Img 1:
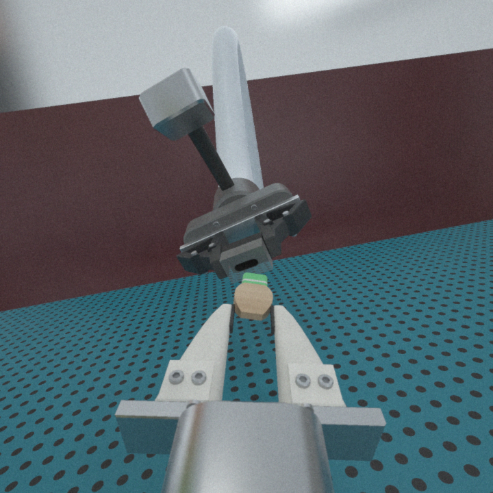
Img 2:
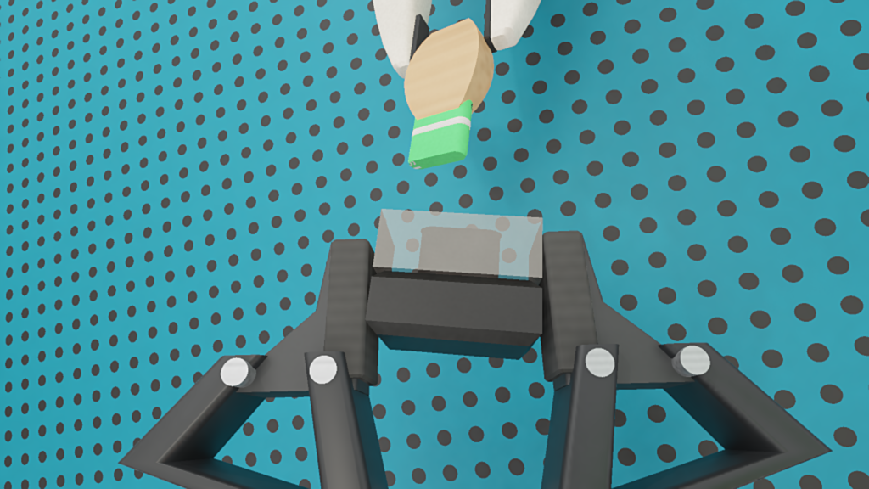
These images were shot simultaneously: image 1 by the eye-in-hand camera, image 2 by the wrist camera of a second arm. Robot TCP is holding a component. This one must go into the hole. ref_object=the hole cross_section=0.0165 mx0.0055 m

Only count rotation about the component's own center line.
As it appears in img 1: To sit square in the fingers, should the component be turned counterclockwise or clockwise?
counterclockwise

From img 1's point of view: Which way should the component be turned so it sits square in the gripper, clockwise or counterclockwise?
counterclockwise

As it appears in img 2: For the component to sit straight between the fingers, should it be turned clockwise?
yes
